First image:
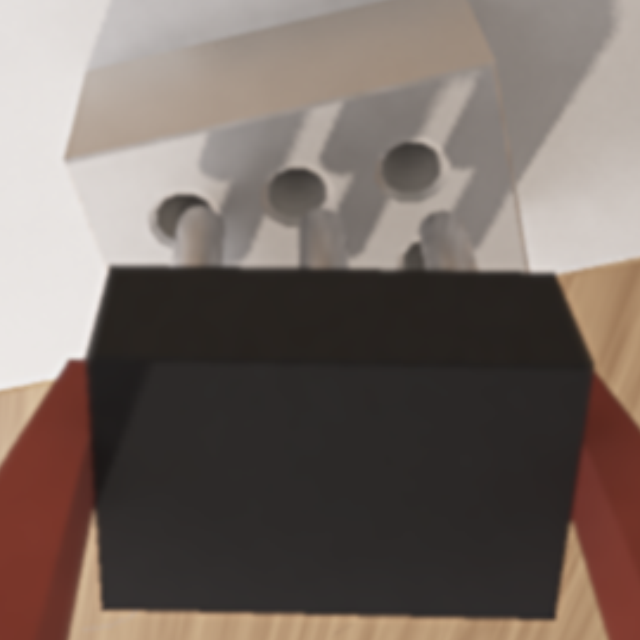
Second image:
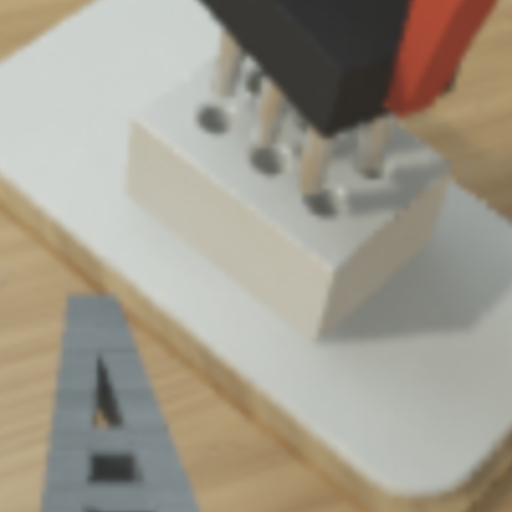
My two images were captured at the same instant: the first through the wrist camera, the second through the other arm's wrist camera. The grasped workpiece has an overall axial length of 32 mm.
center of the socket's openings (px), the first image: [310, 243]
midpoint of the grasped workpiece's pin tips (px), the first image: [319, 280]
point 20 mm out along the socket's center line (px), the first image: [323, 370]
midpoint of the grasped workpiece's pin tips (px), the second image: [294, 124]
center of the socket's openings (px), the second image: [294, 139]
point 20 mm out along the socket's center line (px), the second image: [311, 56]
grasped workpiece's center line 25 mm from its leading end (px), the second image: [325, 7]
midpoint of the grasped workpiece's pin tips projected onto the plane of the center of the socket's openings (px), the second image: [290, 144]
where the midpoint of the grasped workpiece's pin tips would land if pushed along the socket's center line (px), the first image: [316, 252]
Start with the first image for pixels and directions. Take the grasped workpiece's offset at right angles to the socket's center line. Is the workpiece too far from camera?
Yes
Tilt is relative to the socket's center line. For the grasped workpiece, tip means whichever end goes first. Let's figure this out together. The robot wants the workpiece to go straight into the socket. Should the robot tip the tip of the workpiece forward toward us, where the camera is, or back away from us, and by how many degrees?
Forward toward us, 6 degrees.
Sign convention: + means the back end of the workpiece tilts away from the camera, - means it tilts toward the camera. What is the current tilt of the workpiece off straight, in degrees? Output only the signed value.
-6
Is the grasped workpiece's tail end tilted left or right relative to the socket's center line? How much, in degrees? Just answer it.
left, 1 degree
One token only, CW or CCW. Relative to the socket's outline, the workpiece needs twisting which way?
CCW
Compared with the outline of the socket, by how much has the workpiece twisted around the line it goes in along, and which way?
Clockwise, 14°.
